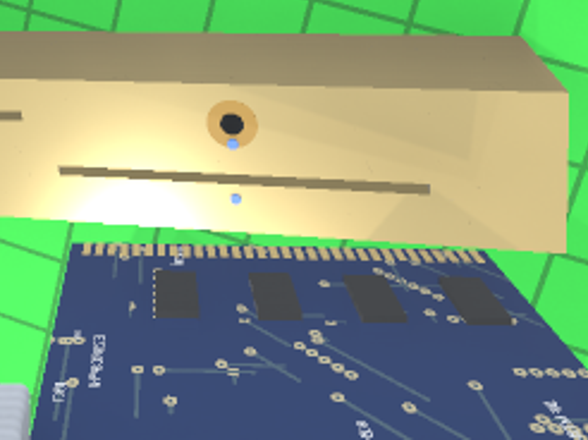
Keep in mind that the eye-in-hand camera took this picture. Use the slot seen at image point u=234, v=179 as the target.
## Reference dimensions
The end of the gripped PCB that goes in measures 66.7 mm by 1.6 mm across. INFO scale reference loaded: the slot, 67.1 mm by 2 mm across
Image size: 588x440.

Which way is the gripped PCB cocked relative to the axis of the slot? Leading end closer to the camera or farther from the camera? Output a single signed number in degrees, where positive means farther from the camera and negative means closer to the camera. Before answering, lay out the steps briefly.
Leading end at [275, 250]
30 mm back along its center line: [316, 378]
If it were straight, that would be at [274, 410]
The difference has a component of 34.4 px closer to the camera
At about 7.09 px/mm, that's 34.4 / 7.09 = 4.9 mm
Its rear end leans asin(4.9 / 30) = 9° that way, so its leading end points farther from the camera
=> +9

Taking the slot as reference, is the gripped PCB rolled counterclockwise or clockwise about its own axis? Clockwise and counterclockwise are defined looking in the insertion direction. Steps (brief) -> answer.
Across its leading end, its midline runs from [79, 246] to [475, 254]
Matched to the slot, that would run from [79, 256] to [475, 244]
So it's rolled about 3° clockwise
=> clockwise

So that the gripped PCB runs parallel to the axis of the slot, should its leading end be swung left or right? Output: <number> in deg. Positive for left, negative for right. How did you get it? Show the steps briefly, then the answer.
Leading end at [275, 250]
30 mm back along its center line: [316, 378]
If it were straight, that would be at [274, 410]
The difference has a component of 40.8 px right
At about 8.47 px/mm, that's 40.8 / 8.47 = 4.8 mm
Its rear end leans asin(4.8 / 30) = 9° that way, so its leading end points left
=> -9

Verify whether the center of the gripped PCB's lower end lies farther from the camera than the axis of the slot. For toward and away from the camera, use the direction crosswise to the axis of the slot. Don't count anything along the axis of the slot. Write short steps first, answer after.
Leading end at [275, 250], slot at [234, 179]
Gap along the axis ≈ 13.8 mm
Pushed straight in, it lands at [275, 200]
Its miss has a component of 14.9 px farther from the camera
Scale that way ≈ 5.03 px/mm
Offset = 14.9 / 5.03 = 3.0 mm
=> yes
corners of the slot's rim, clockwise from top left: [63, 165], [424, 184], [424, 194], [63, 175]
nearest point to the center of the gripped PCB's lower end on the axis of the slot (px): [229, 227]
